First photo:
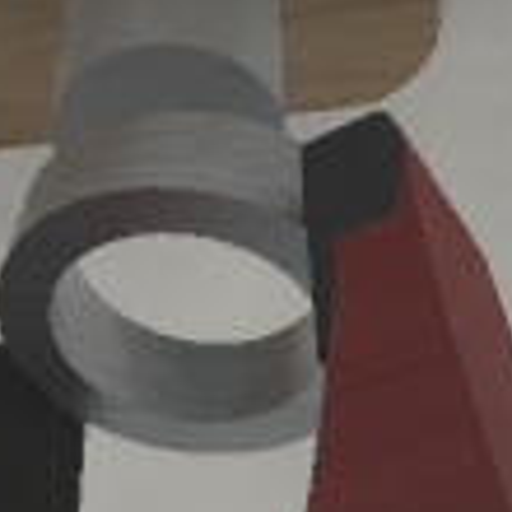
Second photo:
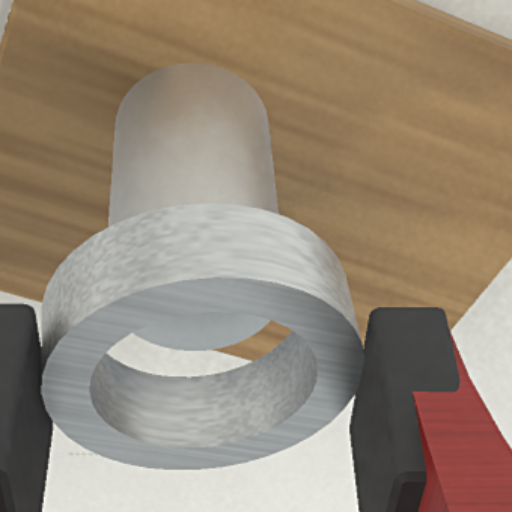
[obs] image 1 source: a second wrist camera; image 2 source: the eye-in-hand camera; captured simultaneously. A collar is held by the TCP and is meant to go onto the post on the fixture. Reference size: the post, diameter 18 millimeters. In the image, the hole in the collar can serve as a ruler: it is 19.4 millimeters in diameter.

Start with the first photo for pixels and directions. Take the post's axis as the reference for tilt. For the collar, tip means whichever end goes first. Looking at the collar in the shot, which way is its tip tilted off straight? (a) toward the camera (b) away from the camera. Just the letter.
b
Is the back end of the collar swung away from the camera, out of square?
No
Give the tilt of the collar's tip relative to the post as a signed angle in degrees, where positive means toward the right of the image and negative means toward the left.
+7°
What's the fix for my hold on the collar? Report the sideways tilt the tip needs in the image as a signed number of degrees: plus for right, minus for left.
-7°
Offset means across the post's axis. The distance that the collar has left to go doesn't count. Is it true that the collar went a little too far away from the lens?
Yes
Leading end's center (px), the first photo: (200, 255)
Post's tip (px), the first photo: (168, 138)
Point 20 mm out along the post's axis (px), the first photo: (159, 341)
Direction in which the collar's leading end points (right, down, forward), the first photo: [0.15, -0.71, 0.69]
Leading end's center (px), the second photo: (195, 312)
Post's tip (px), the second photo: (195, 288)
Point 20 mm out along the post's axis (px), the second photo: (198, 447)
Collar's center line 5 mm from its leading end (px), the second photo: (200, 356)
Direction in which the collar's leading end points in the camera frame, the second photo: [-0.10, -0.80, 0.60]
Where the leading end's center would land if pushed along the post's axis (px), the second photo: (194, 251)
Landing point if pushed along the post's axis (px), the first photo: (202, 177)
